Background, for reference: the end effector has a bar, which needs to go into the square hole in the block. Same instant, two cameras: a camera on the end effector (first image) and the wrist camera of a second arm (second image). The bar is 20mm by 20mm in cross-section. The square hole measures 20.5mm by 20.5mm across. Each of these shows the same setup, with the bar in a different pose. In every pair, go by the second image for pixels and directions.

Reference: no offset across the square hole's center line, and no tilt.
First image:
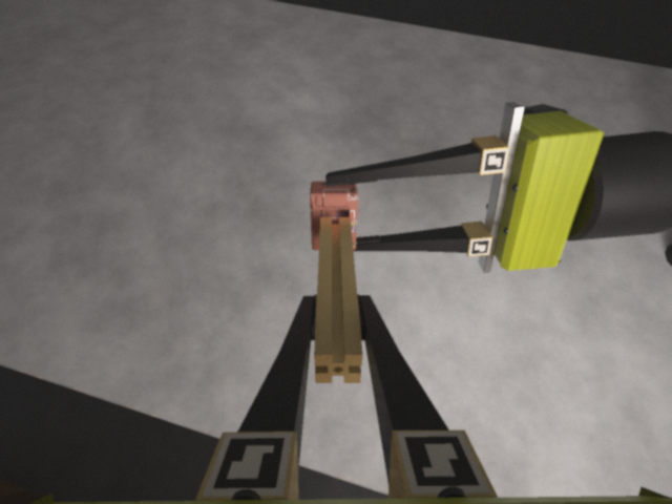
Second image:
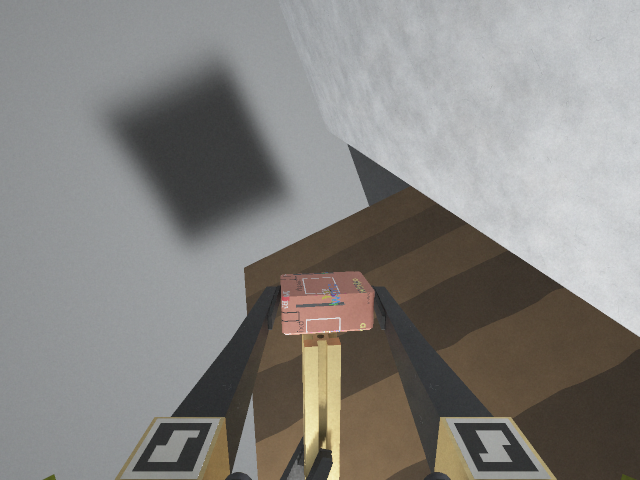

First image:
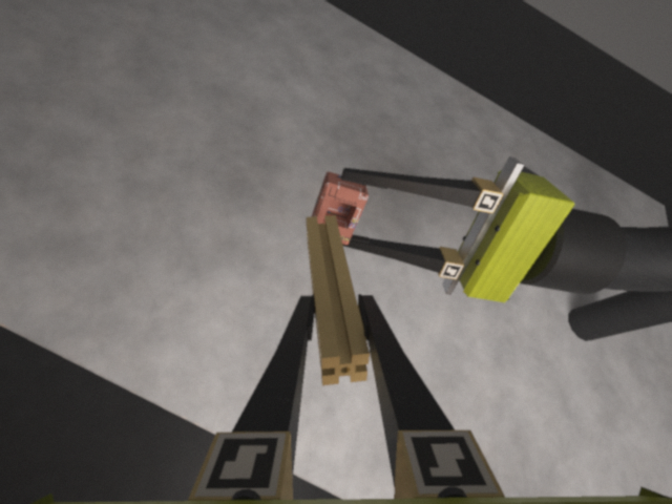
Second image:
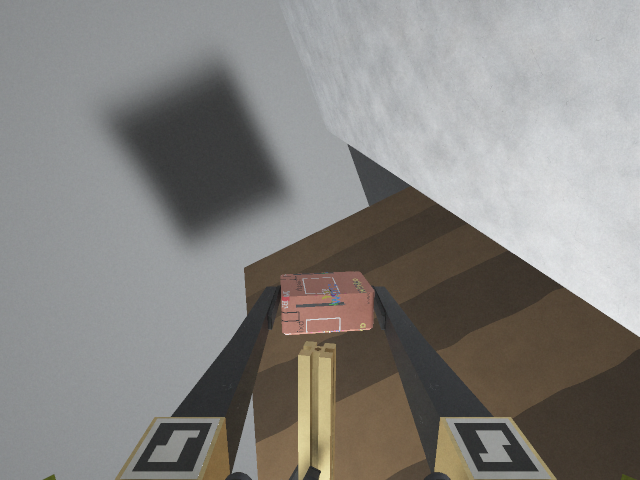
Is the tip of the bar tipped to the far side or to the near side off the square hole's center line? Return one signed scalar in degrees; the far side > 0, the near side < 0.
7

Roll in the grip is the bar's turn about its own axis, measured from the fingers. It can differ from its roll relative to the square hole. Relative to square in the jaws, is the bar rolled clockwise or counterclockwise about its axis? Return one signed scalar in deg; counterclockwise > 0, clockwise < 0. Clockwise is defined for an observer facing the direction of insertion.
0

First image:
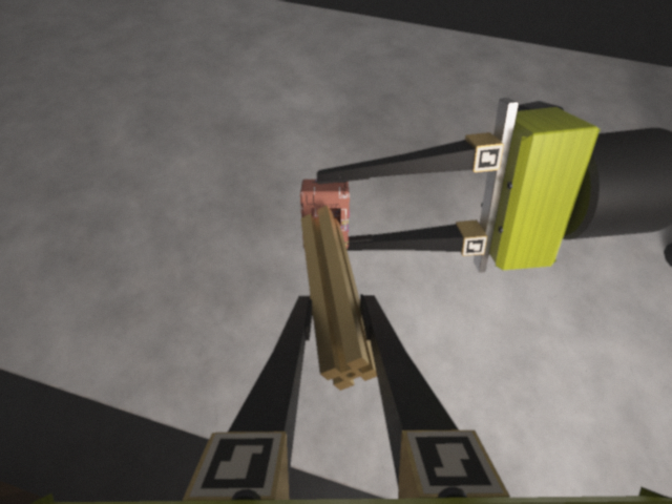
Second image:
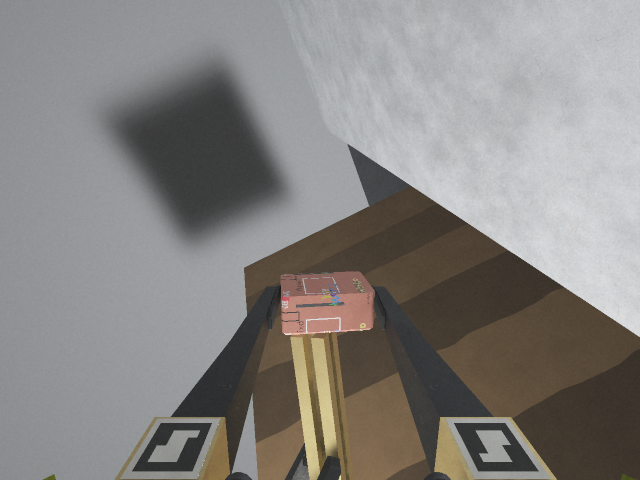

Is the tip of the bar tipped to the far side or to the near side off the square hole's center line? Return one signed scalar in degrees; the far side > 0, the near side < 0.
7

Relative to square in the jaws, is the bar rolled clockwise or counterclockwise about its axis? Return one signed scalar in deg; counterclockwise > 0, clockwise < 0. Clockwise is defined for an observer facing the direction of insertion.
27
